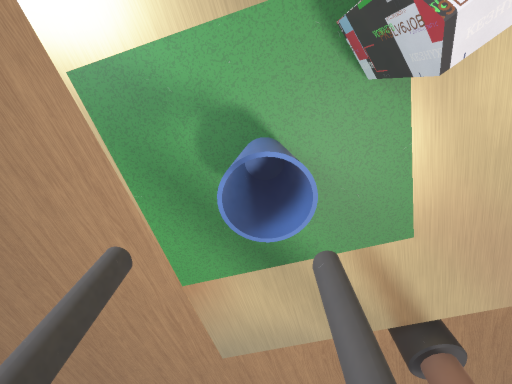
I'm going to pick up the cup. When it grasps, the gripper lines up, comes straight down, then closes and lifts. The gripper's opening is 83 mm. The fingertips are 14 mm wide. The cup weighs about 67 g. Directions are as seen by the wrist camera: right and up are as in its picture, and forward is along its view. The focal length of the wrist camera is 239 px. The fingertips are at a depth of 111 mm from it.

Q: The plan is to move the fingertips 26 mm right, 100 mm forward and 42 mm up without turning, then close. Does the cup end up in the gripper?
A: Yes.
